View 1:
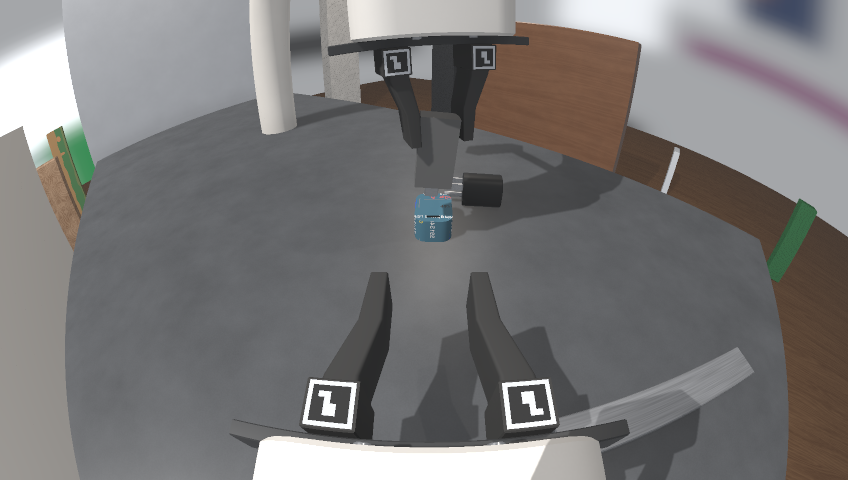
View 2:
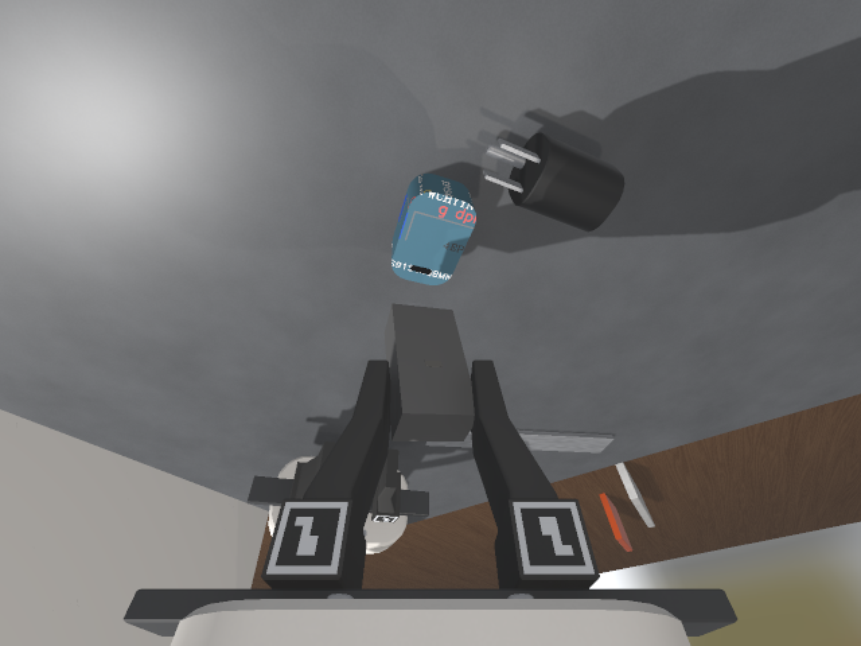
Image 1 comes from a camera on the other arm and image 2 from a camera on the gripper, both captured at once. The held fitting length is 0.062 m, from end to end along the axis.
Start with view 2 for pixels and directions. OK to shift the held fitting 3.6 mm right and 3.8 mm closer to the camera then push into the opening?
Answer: Not yet. Swing the held fitting's rear end 5 degrees left, pivoting on its tip. Twist it 4 degrees clockwise, as seen from its rear end. Then make that move, and guide it straight in.
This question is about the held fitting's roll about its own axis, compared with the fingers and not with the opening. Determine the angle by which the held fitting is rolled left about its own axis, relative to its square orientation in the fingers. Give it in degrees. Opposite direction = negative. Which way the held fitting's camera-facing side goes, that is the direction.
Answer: -15
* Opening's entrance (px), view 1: (433, 216)
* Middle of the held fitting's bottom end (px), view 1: (430, 195)
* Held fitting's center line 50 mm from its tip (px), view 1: (438, 131)
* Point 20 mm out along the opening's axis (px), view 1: (433, 194)
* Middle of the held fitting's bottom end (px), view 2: (415, 305)
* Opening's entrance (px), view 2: (421, 269)
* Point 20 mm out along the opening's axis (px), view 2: (422, 296)
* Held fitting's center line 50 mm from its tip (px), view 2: (430, 398)
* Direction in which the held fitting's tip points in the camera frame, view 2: [-0.14, -0.70, 0.70]
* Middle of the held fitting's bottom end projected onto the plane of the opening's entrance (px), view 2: (414, 276)
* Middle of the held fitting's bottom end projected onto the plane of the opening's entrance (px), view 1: (430, 219)
